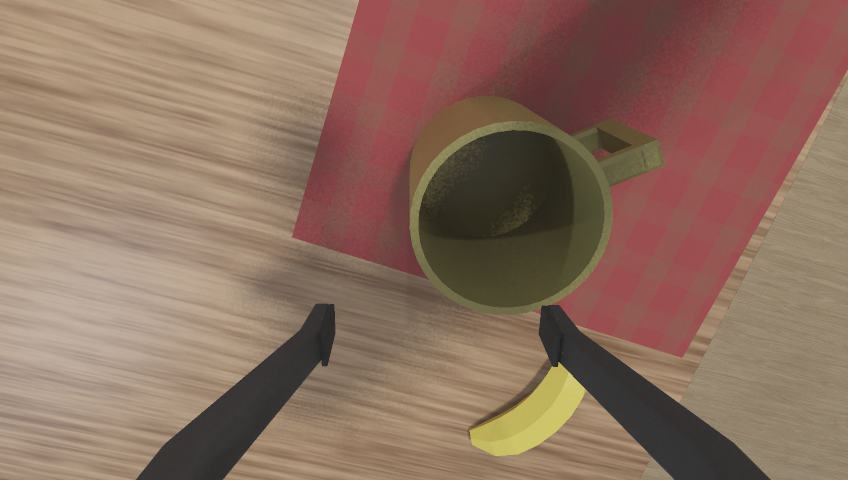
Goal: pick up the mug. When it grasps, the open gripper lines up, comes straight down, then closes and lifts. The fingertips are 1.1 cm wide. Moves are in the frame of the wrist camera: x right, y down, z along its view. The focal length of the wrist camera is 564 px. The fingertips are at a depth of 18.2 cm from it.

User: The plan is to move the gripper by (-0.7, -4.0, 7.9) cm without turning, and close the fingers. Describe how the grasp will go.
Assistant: It's held firmly, and lifts cleanly.
